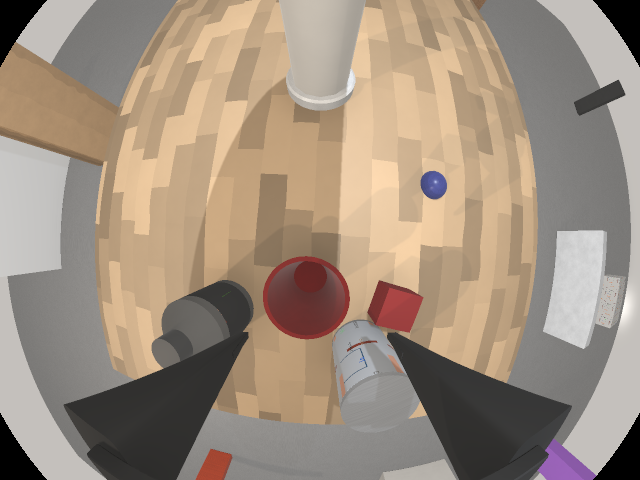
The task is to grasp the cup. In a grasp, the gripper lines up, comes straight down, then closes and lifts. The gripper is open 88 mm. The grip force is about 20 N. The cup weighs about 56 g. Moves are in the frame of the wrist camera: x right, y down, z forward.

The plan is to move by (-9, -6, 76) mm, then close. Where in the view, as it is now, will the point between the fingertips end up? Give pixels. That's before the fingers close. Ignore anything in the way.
(309, 298)

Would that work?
Yes.
